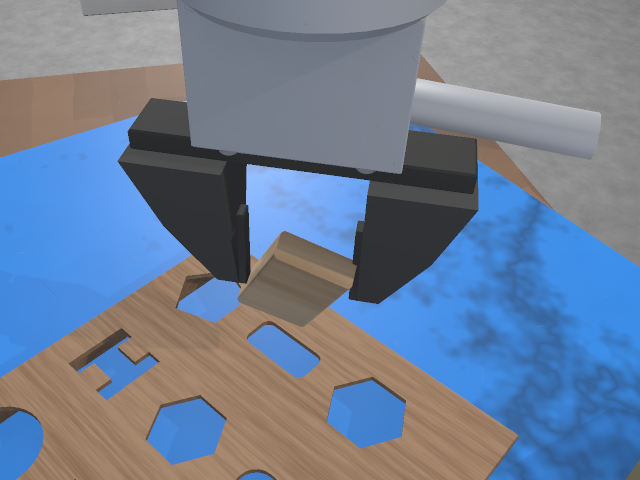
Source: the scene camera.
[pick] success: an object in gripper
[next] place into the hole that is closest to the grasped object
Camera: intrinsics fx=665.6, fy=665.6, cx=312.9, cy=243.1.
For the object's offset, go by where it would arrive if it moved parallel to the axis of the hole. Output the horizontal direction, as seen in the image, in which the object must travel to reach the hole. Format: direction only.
right

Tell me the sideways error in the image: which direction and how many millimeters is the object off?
Left, 3.0 mm

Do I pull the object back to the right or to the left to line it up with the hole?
right

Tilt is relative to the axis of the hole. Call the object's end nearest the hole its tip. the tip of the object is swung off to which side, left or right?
left

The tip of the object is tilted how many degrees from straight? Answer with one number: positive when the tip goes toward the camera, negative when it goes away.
-22°

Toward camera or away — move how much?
5.8 mm away from the camera.

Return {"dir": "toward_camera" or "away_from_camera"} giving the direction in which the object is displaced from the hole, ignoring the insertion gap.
{"dir": "toward_camera"}

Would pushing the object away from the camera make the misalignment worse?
No

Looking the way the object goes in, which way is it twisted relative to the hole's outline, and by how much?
Counterclockwise, 32°

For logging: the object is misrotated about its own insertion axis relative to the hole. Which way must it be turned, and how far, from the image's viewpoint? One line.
clockwise 32 degrees
